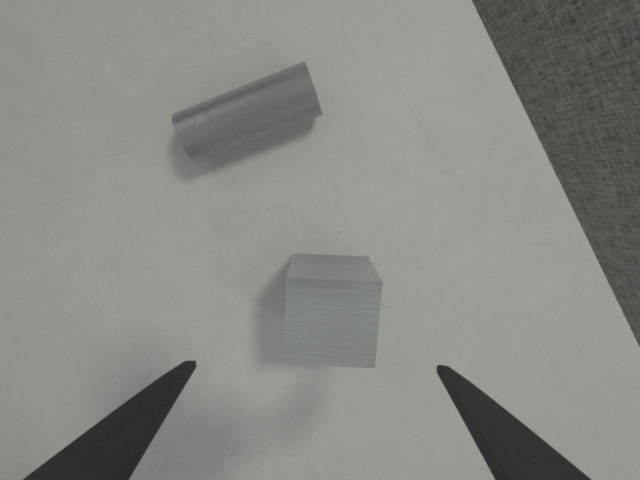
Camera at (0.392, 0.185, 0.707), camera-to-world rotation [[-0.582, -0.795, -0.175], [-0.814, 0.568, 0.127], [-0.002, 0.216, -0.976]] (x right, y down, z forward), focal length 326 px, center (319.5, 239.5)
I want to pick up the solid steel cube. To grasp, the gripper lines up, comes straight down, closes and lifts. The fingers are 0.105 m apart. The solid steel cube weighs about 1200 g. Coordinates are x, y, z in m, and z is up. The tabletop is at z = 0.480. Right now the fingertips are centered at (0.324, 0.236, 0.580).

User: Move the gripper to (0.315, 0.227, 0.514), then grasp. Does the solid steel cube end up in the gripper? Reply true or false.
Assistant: true
